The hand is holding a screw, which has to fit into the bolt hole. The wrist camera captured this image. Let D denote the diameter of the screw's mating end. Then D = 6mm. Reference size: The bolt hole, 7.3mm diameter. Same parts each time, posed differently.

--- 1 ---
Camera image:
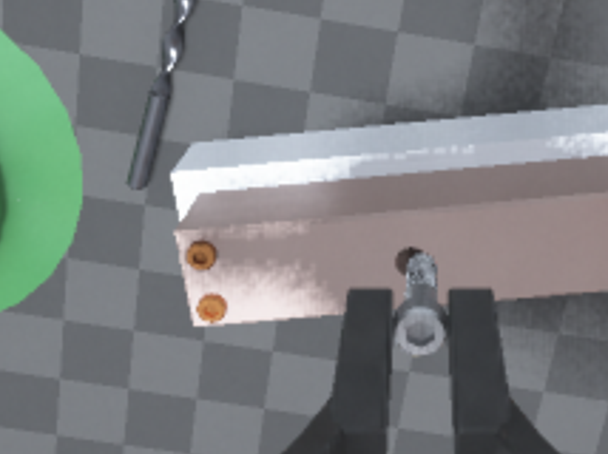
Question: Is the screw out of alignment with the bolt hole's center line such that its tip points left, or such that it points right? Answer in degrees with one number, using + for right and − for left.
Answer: 1
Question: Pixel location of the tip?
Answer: [422, 266]
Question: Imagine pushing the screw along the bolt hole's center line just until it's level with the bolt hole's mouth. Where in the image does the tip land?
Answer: [422, 223]

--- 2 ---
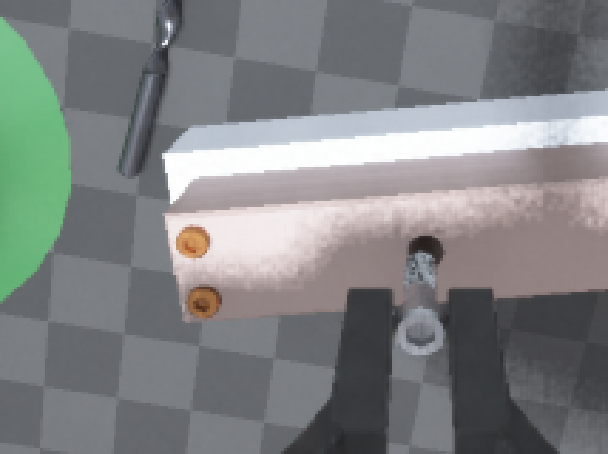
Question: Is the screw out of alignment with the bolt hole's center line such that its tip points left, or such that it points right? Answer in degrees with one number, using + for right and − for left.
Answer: -1
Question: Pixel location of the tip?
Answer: [420, 264]
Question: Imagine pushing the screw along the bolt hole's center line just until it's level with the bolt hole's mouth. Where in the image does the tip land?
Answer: [420, 259]

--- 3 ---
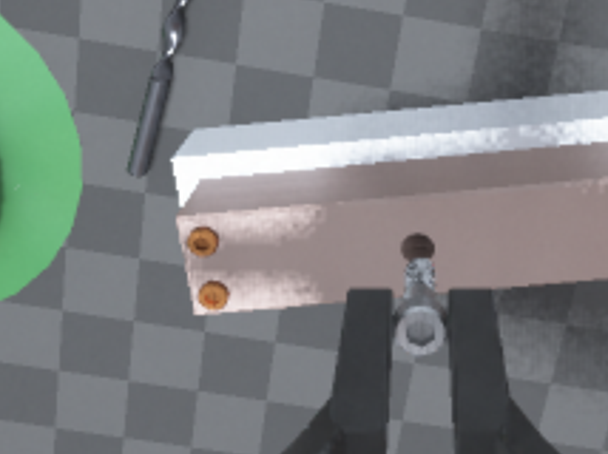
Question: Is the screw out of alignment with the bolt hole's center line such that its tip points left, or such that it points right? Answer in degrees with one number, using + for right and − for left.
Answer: 0
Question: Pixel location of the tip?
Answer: [420, 270]
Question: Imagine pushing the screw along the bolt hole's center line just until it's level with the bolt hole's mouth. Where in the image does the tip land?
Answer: [420, 233]

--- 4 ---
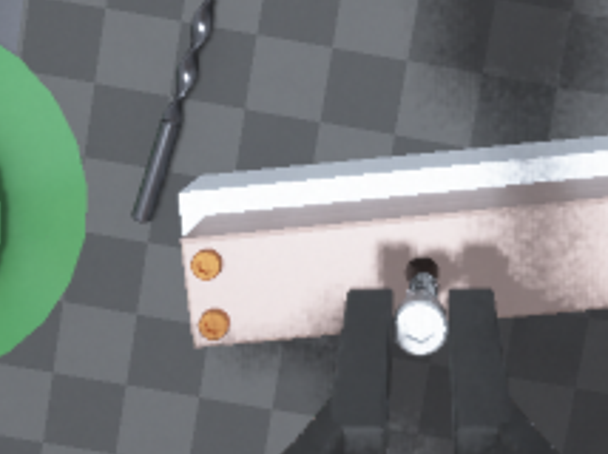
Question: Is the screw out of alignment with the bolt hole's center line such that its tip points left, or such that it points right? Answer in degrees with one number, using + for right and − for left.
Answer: 2
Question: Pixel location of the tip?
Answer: [423, 287]
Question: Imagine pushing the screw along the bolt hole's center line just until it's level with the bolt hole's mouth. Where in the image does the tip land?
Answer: [423, 263]

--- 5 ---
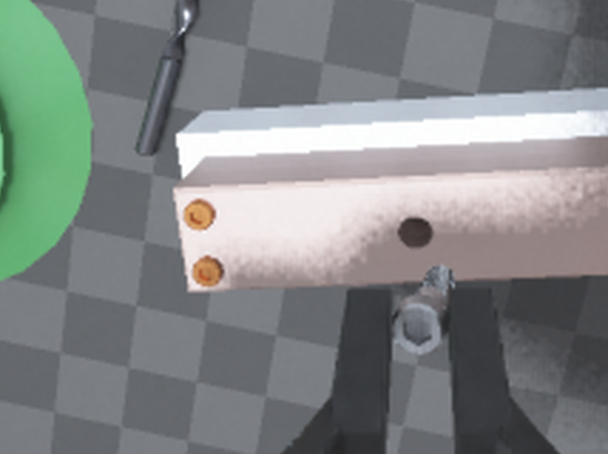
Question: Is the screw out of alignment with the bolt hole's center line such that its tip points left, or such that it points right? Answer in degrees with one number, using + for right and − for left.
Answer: 8
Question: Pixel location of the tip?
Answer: [440, 279]
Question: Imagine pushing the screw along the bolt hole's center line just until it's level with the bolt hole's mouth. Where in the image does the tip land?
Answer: [443, 250]

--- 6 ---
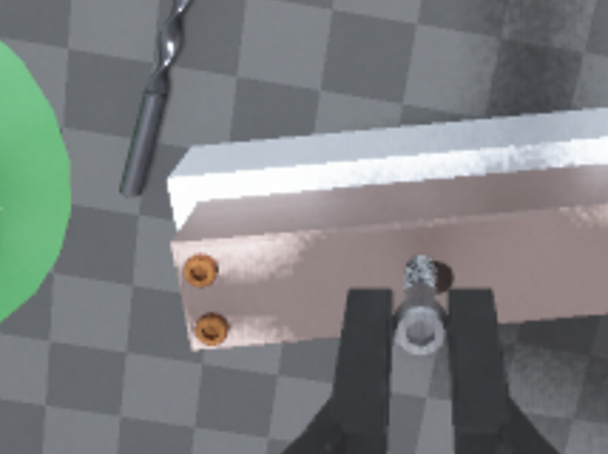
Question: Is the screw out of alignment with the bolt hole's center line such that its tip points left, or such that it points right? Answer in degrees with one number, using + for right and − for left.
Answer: 0
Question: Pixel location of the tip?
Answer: [420, 268]
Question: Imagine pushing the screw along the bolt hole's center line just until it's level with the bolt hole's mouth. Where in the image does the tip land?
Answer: [420, 267]

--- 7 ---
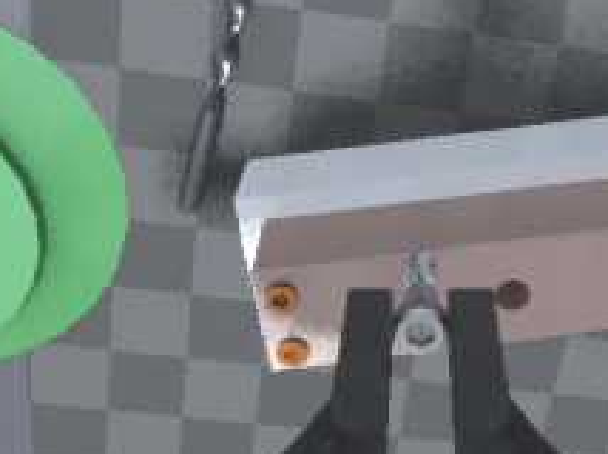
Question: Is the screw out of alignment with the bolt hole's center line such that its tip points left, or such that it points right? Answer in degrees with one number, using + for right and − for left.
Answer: 2
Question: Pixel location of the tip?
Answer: [420, 264]
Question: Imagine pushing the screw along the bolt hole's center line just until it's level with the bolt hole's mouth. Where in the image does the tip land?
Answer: [420, 263]

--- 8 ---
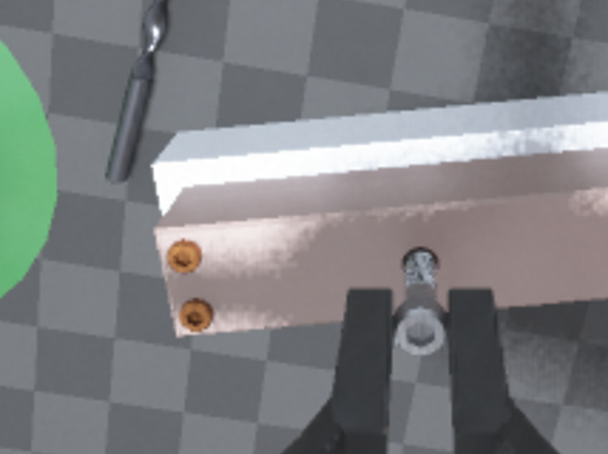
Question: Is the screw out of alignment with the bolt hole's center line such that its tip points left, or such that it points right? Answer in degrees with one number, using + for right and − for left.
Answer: 0
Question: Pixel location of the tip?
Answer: [420, 264]
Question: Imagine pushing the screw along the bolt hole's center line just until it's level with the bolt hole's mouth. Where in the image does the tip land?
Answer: [420, 263]
